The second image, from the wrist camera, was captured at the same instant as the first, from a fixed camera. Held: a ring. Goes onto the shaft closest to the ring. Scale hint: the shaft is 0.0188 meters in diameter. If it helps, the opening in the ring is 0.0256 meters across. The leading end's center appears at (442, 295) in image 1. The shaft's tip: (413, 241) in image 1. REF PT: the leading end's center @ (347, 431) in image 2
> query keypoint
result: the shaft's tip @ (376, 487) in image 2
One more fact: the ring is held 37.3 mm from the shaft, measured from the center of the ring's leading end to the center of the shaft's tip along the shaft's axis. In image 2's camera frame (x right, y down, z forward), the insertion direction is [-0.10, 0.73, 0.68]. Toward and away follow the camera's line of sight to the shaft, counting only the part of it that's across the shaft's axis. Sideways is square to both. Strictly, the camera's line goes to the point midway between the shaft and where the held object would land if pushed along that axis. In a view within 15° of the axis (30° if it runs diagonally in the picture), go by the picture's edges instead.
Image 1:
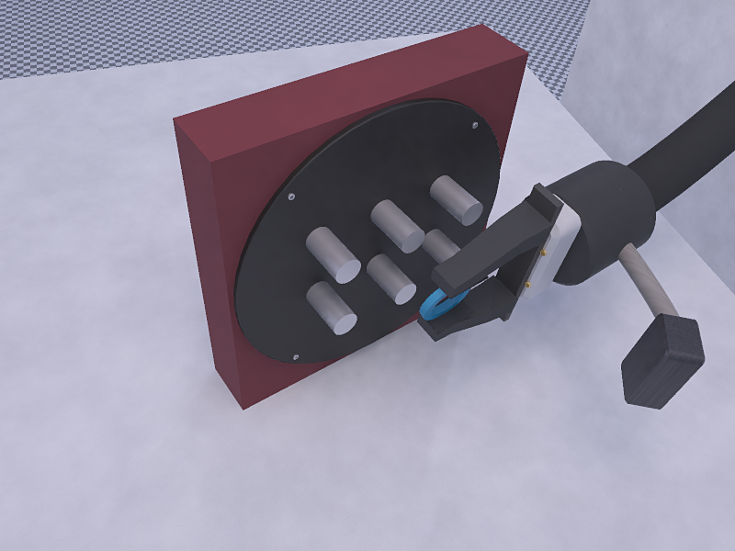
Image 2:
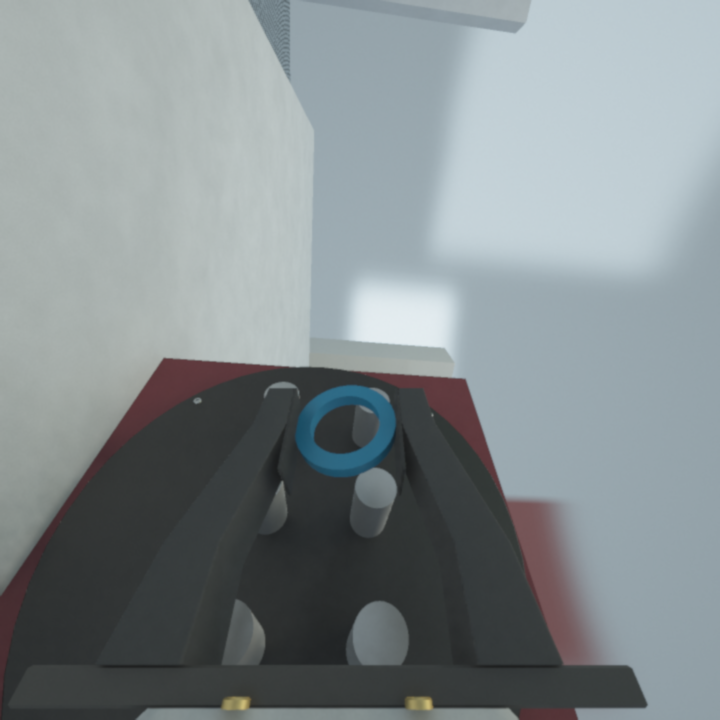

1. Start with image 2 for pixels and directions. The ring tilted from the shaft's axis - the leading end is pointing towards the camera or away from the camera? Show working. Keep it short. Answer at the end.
Leading end at (347, 431)
10 mm back along its center line: (342, 414)
If it were straight, that would be at (348, 414)
The difference has a component of 0.9 px towards the camera
At about 2.27 px/mm, that's 0.9 / 2.27 = 0.4 mm
Its back end leans asin(0.4 / 10) = 2° that way, so its leading end points away from the camera
Answer: Away
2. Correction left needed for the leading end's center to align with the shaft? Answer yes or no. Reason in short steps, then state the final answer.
Leading end at (347, 431), shaft at (376, 487)
Gap along the axis ≈ 37.3 mm
Pushed straight on, it lands at (341, 479)
Its miss has a component of 35.1 px left
Scale that way ≈ 2.21 px/mm
Offset = 35.1 / 2.21 = 15.9 mm
Answer: No
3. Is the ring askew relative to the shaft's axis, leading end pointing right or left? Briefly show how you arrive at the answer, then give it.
Leading end at (347, 431)
10 mm back along its center line: (342, 414)
If it were straight, that would be at (348, 414)
The difference has a component of 6.1 px left
At about 2.81 px/mm, that's 6.1 / 2.81 = 2.2 mm
Its back end leans asin(2.2 / 10) = 13° that way, so its leading end points right
Answer: Right
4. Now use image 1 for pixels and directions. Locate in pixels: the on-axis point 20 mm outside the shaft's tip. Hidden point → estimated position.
(432, 260)
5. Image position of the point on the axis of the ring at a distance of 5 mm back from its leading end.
(447, 301)
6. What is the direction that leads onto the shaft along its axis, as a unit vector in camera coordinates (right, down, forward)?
[-0.58, -0.61, 0.54]
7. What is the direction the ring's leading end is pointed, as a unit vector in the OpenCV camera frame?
[-0.55, -0.75, 0.37]
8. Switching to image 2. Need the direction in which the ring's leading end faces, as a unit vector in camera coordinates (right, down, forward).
[0.12, 0.73, 0.68]
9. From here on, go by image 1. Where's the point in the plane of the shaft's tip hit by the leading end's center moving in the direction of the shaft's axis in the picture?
(407, 260)
